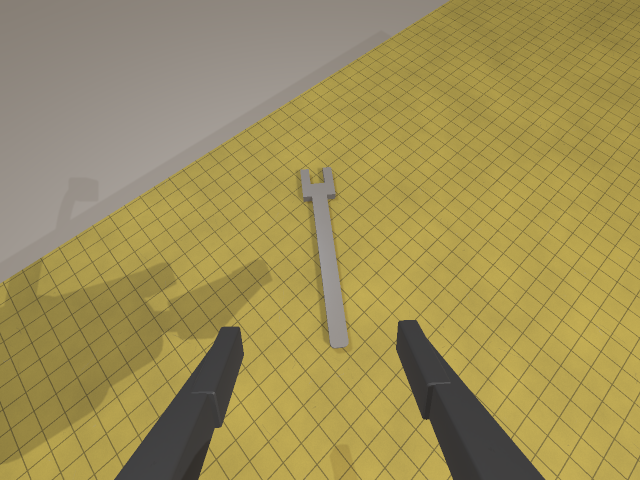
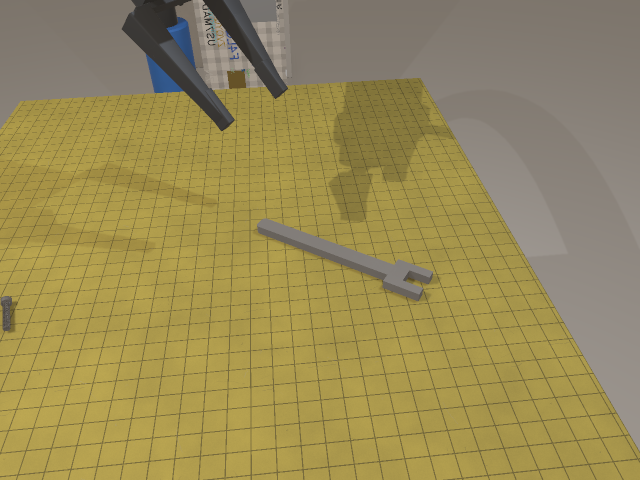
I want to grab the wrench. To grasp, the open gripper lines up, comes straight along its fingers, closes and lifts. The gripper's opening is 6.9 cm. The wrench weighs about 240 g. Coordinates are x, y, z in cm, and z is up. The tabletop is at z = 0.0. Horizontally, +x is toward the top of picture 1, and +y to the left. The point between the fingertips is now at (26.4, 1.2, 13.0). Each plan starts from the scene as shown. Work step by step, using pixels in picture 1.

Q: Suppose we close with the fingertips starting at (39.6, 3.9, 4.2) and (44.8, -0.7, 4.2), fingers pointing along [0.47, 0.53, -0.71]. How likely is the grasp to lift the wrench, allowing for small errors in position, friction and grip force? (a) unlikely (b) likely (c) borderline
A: Open fingertips: (290, 197) and (338, 153)
Their height above the table: 4.2 cm
Way in: clear.
Between the pads: nothing. They close 3.9 cm short of it.
Answer: a

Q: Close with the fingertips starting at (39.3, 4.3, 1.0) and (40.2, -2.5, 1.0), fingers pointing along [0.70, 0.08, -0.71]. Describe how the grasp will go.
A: Open fingertips: (289, 216) and (356, 209)
Their height above the table: 1.0 cm
Way in: clear.
The fingers overlap it by 0.5 cm from their tips.
Width at the pads: 1.5 cm
Once gripped, the pads press on it head-on.
Weight: about 240 g
Center of mass: (325, 239)
The pads can hold that.
Answer: It's held firmly, and lifts cleanly.
